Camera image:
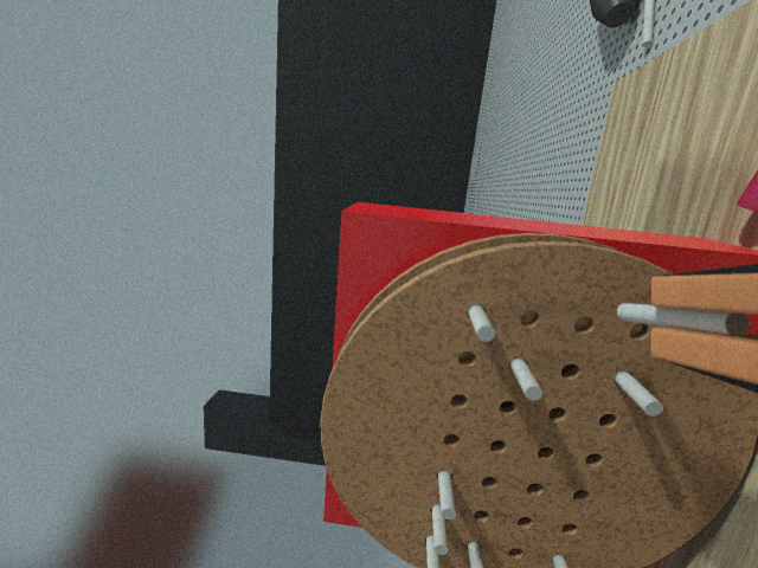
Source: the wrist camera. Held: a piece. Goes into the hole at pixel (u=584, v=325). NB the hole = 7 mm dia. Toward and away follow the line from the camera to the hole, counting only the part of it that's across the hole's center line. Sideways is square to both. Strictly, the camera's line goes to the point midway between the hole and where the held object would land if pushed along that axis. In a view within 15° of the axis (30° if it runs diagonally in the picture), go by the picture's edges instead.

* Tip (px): (625, 311)
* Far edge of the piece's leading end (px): (632, 316)
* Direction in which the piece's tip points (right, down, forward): [-0.02, 0.00, 1.00]
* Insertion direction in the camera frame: [0.09, -0.30, 0.95]
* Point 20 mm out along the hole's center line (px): (613, 351)
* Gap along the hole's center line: 0.0113 m
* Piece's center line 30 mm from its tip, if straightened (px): (693, 357)
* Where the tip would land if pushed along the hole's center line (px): (607, 300)
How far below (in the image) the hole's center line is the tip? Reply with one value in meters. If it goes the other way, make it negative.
-0.0120
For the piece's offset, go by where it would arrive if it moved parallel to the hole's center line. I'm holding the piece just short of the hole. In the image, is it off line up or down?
up
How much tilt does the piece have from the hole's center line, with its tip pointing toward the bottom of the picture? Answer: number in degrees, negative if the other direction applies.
18.0
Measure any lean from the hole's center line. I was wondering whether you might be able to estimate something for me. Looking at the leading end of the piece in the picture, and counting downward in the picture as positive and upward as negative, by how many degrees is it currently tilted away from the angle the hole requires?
+18.0°
